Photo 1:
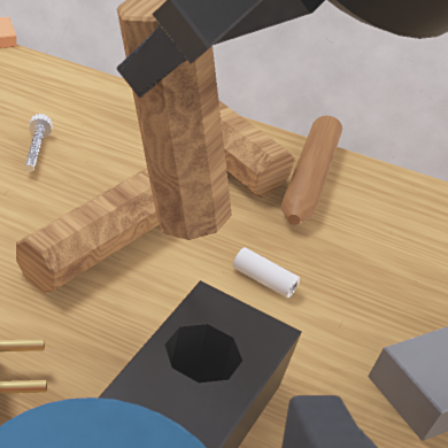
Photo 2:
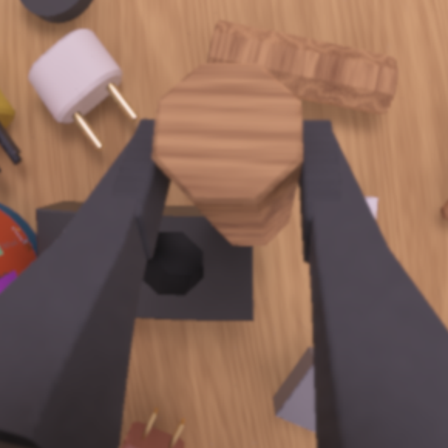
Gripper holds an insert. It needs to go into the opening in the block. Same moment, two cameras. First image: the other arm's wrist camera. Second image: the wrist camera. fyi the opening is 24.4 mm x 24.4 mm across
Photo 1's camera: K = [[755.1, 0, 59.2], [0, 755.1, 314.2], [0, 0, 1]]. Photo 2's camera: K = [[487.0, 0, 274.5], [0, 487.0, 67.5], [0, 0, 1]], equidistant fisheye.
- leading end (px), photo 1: (194, 218)
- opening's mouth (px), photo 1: (203, 352)
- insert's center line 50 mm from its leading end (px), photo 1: (173, 84)
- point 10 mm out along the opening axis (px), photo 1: (208, 333)
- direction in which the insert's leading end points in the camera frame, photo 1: [0.24, 0.73, 0.64]
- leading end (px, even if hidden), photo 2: (250, 207)
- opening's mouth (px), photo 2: (170, 264)
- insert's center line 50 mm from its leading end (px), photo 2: (238, 167)
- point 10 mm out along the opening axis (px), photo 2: (166, 270)
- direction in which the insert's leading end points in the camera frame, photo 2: [0.00, 0.43, 0.90]
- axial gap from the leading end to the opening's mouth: 26.2 mm
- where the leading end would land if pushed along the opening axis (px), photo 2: (248, 198)
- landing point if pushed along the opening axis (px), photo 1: (182, 272)

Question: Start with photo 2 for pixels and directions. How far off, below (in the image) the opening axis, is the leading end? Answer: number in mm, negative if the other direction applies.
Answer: -25.0

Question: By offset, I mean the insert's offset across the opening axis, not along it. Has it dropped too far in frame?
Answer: No

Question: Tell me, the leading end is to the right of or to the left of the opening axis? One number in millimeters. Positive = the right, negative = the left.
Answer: 28.6

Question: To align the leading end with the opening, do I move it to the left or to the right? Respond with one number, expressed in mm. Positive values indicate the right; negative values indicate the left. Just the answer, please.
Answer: -28.6

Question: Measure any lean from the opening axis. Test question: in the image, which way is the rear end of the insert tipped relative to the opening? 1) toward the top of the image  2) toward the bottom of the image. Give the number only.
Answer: 1

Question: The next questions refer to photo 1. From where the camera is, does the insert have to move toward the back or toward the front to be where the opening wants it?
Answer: front

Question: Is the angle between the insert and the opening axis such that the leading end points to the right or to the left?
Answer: right

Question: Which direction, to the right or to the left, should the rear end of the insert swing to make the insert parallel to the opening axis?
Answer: right

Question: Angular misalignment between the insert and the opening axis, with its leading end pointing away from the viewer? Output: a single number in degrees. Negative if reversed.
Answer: -2
